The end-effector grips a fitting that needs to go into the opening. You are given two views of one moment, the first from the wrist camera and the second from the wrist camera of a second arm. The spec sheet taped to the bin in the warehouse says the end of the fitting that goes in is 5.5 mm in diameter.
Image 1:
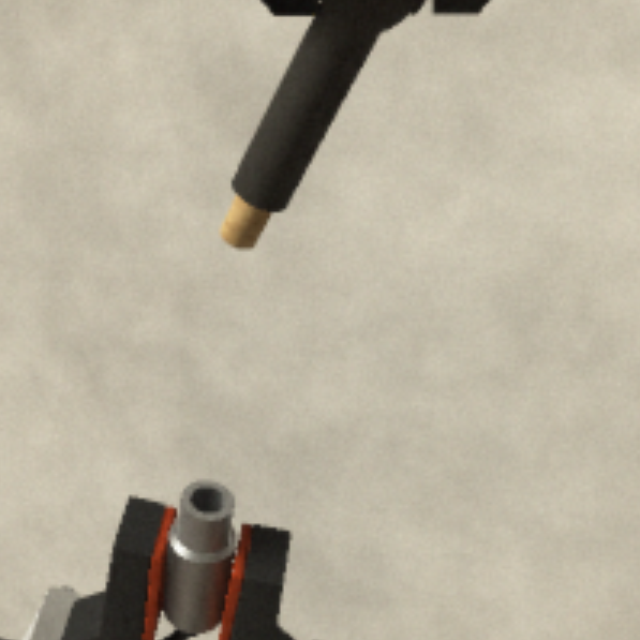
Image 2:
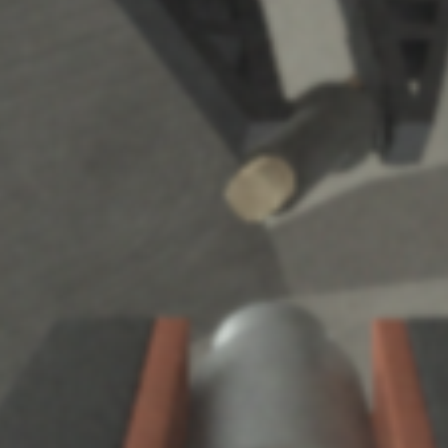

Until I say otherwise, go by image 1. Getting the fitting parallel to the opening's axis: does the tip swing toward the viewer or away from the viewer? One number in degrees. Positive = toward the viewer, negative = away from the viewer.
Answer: 1
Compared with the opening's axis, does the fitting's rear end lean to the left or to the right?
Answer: Right
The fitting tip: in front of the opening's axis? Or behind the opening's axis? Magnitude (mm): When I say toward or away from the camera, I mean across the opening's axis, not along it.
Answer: In front, 0.2 mm
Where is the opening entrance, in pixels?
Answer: (207, 499)
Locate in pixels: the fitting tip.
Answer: (237, 237)
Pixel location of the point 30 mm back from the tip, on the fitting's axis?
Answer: (329, 57)
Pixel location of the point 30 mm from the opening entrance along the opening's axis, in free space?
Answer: (226, 369)
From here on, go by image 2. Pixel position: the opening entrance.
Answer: (274, 360)
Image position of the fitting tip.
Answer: (252, 196)
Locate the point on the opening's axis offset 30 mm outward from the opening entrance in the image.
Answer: (268, 257)
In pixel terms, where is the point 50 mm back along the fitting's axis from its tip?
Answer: (343, 118)
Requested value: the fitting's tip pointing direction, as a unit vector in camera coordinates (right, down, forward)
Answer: [-0.23, 0.29, -0.93]
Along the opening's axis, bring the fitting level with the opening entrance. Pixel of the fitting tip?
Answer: (257, 356)
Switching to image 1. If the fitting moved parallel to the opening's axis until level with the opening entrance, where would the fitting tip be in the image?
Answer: (200, 499)
